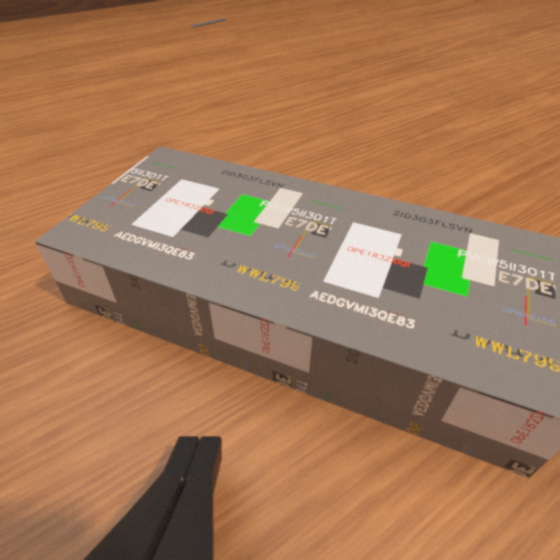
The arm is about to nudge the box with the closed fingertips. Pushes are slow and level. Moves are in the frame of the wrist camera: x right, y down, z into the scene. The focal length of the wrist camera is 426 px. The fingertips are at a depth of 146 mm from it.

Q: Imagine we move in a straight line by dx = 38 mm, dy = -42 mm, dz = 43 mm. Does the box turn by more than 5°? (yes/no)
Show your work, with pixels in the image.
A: The push goes from (200, 447) to (304, 315).
In the image, it goes mostly up.
The center of mass is at (301, 273). Projected to the push's height, it's at (301, 283).
The push's line passes right of the center of mass.
Pushing up, right of the center of mass, turns it counterclockwise.
Answer: yes

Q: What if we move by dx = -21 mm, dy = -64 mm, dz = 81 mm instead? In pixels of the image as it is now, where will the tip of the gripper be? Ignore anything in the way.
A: (189, 268)
